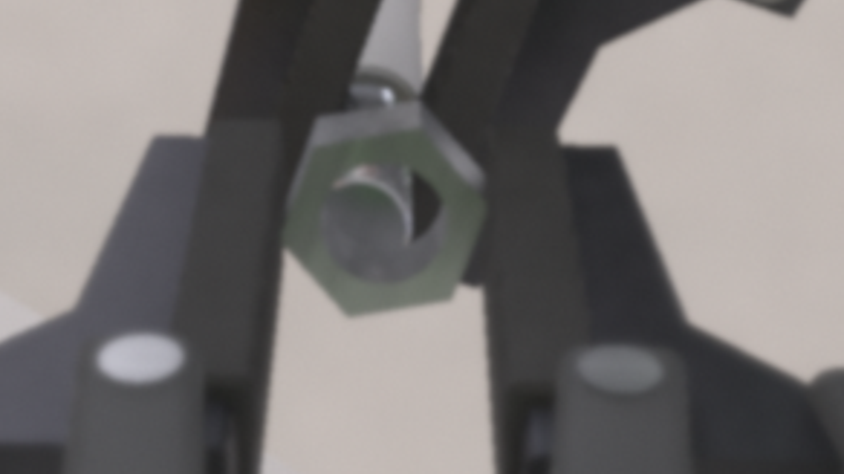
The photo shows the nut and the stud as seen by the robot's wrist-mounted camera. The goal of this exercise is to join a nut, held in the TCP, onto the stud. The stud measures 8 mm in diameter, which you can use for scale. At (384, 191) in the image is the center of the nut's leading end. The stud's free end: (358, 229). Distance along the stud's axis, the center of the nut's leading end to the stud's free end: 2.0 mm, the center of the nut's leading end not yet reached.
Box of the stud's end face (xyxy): [306, 179, 409, 279]
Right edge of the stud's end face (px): (409, 231)
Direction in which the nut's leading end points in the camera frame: [0.01, -0.19, 0.98]
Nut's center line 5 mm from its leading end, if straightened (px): (383, 212)
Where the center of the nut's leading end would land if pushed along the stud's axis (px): (384, 183)
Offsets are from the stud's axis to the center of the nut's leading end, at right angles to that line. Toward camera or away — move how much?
3.6 mm away from the camera.
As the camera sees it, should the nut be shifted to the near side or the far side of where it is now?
the far side
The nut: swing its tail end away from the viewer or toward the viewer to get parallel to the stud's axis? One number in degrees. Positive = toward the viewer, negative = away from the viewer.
3
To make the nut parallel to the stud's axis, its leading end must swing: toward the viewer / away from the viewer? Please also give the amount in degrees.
3° away
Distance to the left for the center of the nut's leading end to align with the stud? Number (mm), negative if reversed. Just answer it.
1.8
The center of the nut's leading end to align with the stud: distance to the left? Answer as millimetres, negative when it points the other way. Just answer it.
1.8
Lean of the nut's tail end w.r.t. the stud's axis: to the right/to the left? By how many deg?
0°
